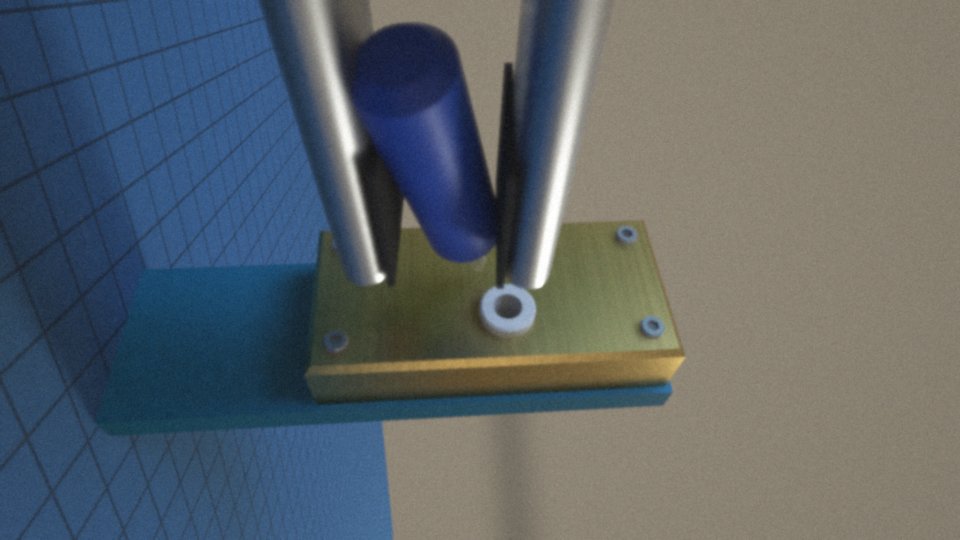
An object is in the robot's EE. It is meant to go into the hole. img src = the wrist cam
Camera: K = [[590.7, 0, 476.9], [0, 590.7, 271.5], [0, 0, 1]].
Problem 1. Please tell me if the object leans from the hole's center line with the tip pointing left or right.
right

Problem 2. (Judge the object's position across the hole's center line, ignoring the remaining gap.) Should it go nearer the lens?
Yes

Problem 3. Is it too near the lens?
No

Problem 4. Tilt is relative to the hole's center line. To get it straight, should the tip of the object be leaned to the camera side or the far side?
Lean it 15° to the camera side.

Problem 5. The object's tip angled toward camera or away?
away
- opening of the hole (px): (507, 306)
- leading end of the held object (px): (480, 270)
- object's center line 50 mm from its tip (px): (418, 111)
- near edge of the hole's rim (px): (506, 318)
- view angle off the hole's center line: 33°
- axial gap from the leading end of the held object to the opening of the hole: 0.2 mm
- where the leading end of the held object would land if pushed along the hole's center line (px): (480, 271)
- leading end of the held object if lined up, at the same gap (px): (508, 305)
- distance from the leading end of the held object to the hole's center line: 9.3 mm
